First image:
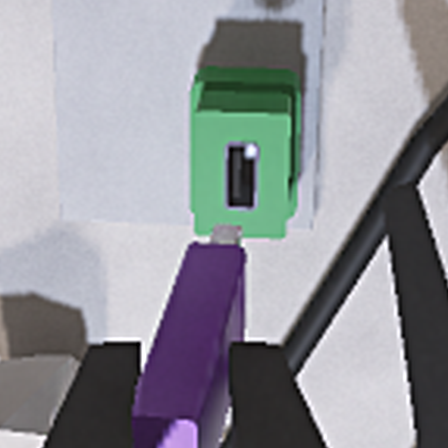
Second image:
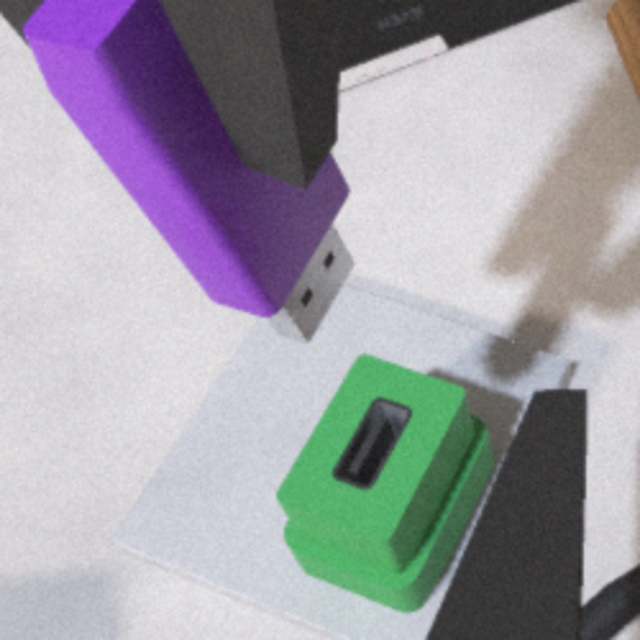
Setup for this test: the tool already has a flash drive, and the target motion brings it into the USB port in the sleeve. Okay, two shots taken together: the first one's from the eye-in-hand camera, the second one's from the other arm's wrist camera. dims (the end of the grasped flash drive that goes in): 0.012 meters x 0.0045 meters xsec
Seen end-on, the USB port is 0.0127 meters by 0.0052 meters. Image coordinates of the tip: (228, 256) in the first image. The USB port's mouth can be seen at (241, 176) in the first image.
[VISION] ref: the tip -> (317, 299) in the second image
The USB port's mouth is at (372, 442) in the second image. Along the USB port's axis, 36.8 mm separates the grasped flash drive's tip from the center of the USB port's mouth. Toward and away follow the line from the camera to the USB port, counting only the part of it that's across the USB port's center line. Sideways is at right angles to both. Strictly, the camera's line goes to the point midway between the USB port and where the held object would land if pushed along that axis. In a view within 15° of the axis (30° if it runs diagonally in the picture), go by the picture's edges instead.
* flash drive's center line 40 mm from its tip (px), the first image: (184, 405)
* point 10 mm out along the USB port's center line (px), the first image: (238, 196)
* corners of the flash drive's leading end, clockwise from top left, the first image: (214, 222), (242, 224), (241, 289), (213, 287)
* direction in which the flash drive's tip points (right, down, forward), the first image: [0.18, -0.44, 0.88]
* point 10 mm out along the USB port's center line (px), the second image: (360, 410)
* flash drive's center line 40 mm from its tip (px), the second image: (178, 78)
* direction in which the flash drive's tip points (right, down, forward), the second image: [0.12, 0.56, 0.82]
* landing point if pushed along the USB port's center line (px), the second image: (371, 437)
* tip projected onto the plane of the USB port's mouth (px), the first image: (238, 173)

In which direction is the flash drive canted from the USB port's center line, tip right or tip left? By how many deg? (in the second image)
right, 6°

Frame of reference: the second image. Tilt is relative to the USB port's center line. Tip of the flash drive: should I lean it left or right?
Left.

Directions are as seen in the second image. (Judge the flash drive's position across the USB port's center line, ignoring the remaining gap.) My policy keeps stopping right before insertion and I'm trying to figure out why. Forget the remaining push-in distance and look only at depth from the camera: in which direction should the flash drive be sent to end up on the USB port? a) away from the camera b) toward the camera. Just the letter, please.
b

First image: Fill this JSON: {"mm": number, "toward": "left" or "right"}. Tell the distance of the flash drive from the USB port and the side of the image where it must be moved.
{"mm": 0.6, "toward": "right"}
